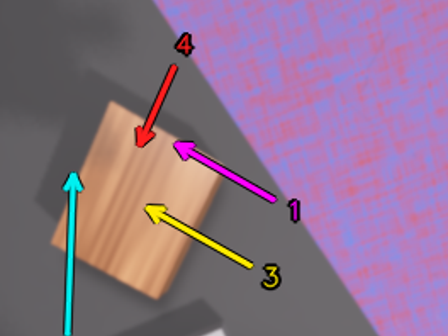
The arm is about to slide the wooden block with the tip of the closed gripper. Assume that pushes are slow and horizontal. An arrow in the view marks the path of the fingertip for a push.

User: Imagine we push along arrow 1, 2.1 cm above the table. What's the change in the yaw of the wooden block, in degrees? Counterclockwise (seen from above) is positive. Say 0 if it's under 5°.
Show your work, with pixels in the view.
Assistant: The push goes from (273, 199) to (177, 144).
In the view, it goes mostly left.
The center of mass is at (142, 205).
The push's line passes above the center of mass.
Pushing left, above the center of mass, turns it counterclockwise.
Answer: 30
